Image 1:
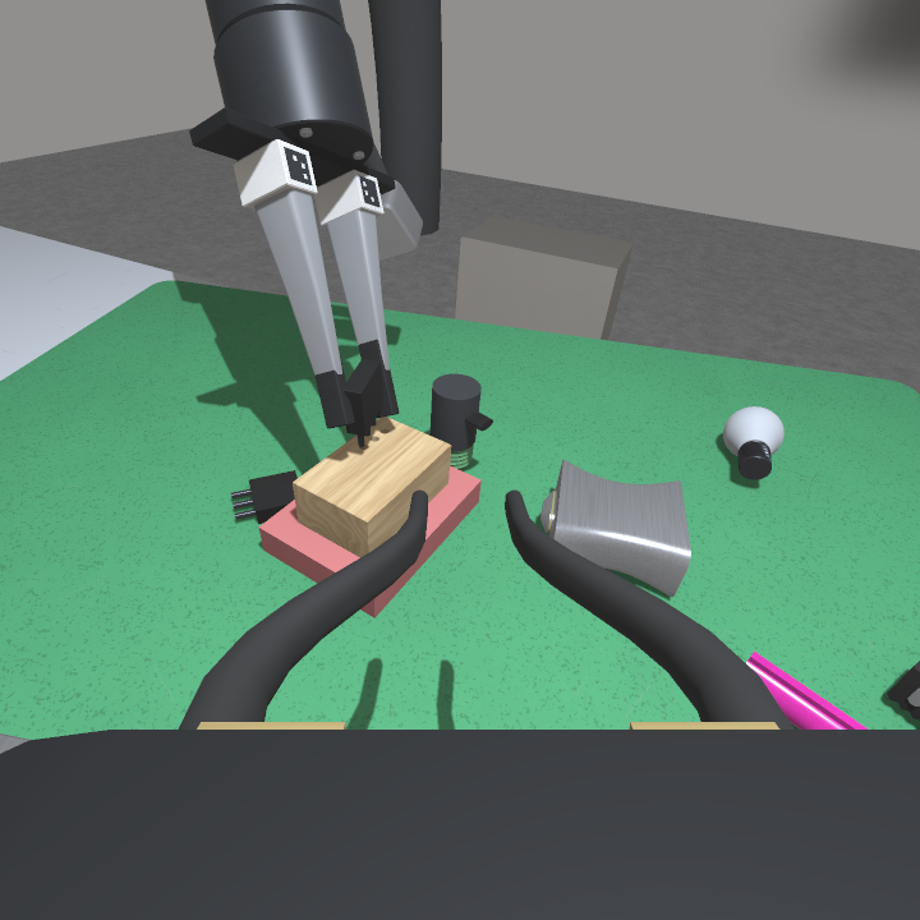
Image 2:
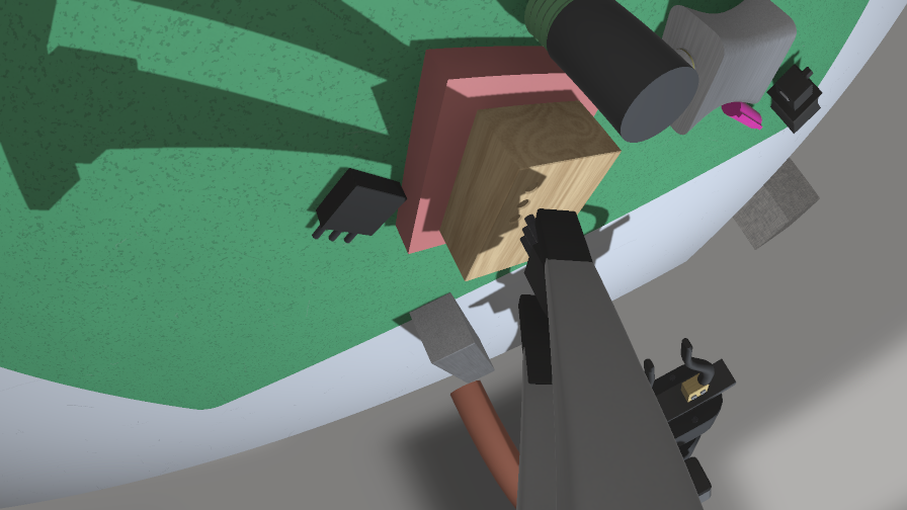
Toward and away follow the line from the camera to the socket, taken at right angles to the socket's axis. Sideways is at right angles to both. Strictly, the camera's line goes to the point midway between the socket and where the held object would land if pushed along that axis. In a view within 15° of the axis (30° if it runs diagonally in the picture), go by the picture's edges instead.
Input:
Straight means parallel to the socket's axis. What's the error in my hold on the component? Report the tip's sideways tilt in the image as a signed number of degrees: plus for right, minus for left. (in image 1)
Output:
3°
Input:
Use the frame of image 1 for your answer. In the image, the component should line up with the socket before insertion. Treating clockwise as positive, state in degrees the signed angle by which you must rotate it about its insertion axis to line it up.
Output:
+19°
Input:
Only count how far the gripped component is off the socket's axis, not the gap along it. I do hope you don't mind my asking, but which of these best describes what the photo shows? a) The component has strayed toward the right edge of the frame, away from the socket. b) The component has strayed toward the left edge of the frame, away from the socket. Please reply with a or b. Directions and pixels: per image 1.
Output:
b
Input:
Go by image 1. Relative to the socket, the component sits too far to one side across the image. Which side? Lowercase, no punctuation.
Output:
left
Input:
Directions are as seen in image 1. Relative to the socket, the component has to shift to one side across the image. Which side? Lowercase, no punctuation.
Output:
right
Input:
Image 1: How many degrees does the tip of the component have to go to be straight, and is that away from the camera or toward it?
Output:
4°, toward the camera
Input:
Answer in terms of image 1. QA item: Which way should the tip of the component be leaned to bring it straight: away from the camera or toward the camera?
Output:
The tip should be leaned 4° toward the camera.
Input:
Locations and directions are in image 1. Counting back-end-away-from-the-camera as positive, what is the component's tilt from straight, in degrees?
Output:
-4 degrees
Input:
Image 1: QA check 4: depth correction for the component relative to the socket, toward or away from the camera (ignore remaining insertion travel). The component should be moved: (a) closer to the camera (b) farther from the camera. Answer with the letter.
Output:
b
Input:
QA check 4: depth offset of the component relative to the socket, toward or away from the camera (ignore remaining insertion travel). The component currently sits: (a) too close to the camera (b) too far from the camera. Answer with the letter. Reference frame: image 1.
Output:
a
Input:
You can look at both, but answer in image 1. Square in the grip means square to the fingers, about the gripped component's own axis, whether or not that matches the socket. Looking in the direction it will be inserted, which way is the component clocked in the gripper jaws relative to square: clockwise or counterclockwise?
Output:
Counterclockwise
